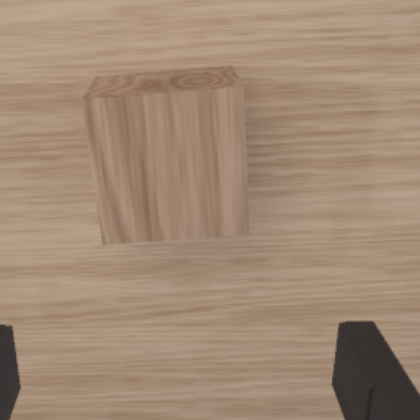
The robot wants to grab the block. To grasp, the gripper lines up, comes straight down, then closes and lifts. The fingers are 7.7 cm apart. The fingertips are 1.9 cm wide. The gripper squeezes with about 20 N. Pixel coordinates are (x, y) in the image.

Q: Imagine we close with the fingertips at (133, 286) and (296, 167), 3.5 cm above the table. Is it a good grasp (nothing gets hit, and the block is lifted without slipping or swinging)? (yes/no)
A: no
